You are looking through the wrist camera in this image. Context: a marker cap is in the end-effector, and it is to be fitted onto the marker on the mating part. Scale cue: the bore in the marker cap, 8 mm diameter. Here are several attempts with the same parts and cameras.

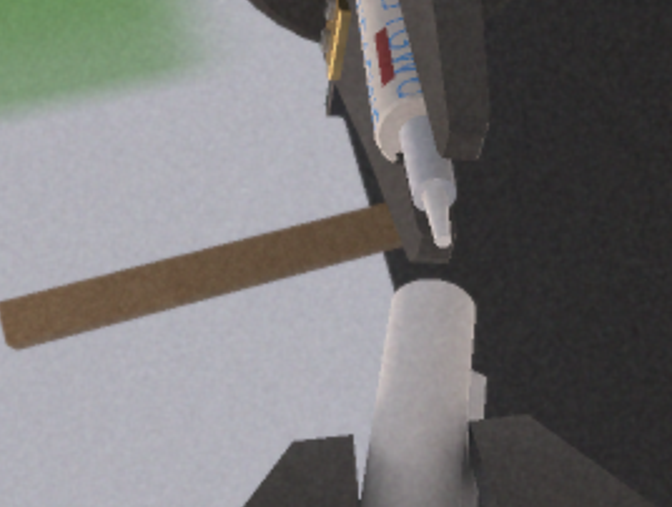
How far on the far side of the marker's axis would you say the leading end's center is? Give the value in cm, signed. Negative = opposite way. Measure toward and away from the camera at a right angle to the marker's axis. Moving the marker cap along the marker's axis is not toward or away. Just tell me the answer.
-0.1
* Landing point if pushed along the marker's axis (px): (422, 241)
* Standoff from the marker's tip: 1.3 cm

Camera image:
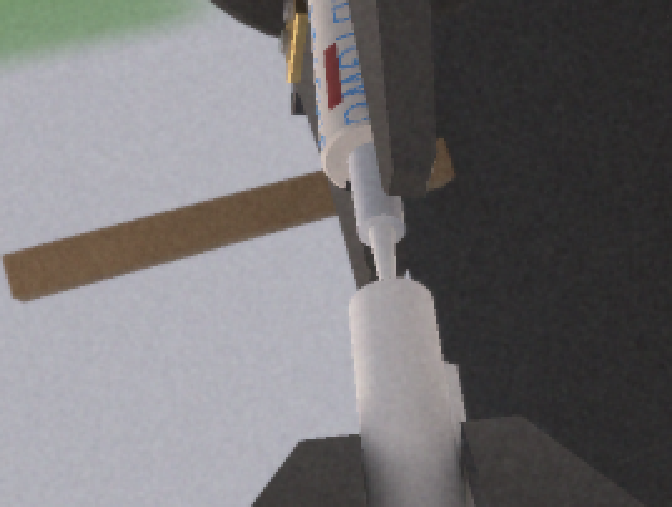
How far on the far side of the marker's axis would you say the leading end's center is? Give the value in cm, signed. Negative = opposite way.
0.0
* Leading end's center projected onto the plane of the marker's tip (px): (388, 285)
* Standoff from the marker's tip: 0.3 cm

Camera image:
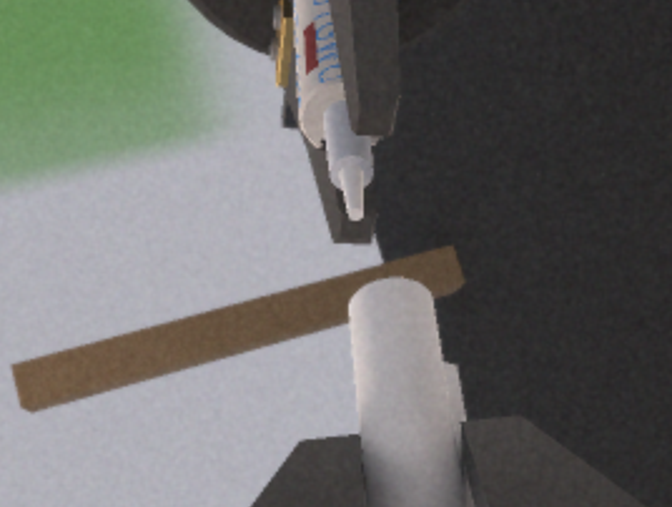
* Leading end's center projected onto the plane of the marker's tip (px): (378, 212)
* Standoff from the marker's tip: 1.9 cm
